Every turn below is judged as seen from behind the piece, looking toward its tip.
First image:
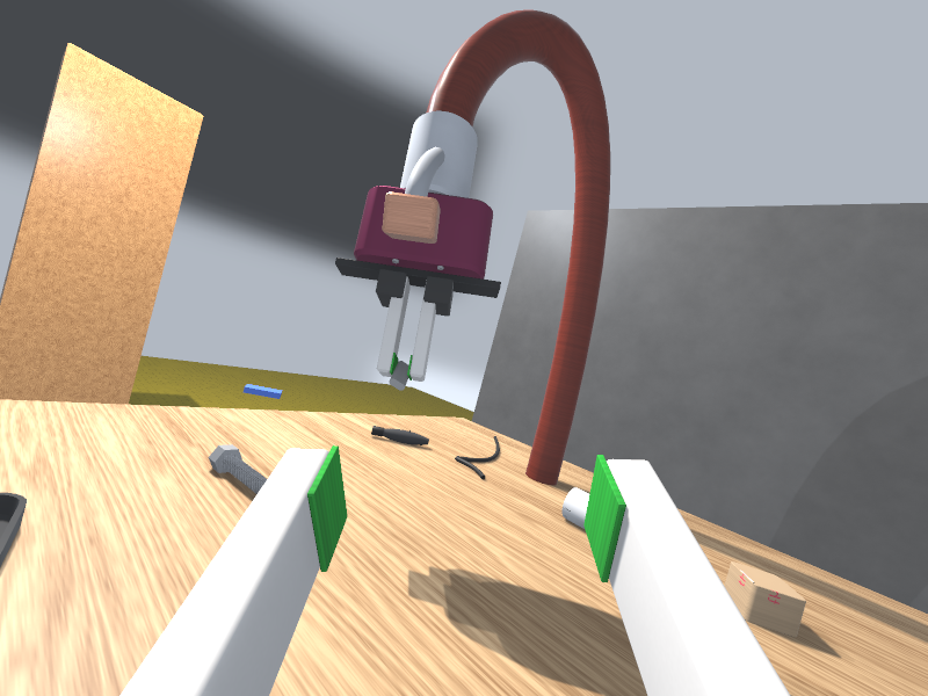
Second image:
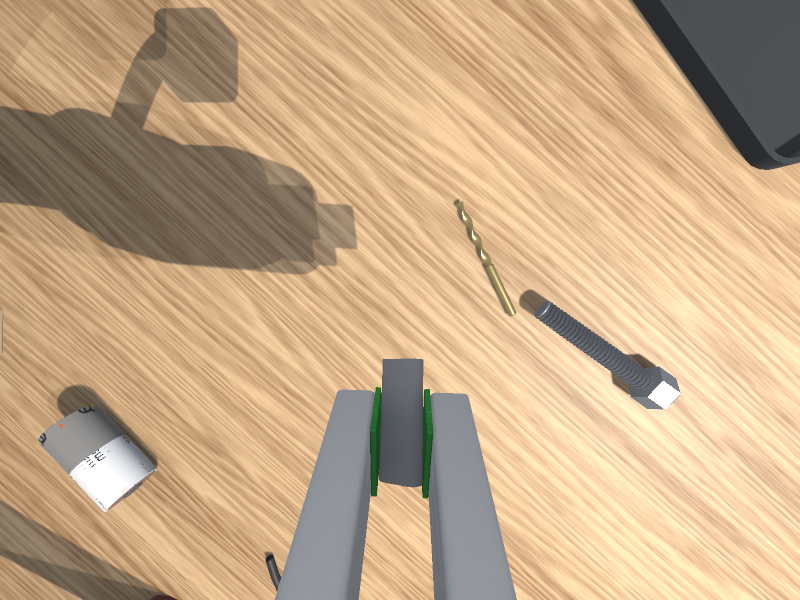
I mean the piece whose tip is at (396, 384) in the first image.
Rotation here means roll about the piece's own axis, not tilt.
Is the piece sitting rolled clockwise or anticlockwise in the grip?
Anticlockwise
